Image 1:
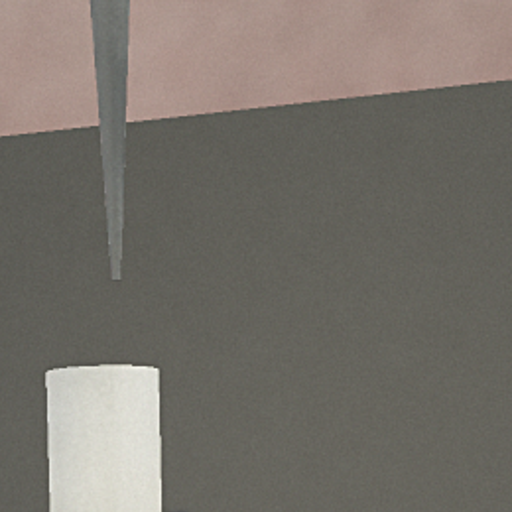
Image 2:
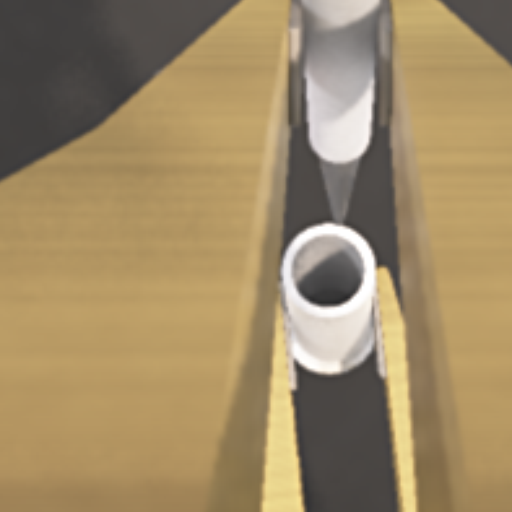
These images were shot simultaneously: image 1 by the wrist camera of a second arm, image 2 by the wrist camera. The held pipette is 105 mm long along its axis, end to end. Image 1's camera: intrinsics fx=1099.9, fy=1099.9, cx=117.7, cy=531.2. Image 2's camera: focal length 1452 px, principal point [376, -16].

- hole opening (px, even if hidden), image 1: [102, 371]
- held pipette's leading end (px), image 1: [116, 280]
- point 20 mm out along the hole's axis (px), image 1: [97, 195]
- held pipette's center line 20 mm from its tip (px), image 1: [112, 108]
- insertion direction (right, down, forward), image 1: [0.02, 1.00, 0.05]
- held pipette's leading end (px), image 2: [339, 223]
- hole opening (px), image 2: [328, 270]
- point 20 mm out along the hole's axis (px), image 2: [327, 237]
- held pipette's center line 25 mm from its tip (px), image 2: [339, 172]
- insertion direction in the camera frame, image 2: [-0.02, 0.39, 0.92]
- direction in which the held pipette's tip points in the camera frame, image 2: [-0.03, 0.39, 0.92]
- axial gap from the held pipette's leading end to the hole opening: 11.1 mm
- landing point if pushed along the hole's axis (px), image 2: [339, 242]
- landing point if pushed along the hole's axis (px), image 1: [118, 374]
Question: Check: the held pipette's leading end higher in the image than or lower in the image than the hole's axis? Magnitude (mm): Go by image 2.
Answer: 4.0 mm higher
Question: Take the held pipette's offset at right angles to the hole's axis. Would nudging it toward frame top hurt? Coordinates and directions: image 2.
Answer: Yes
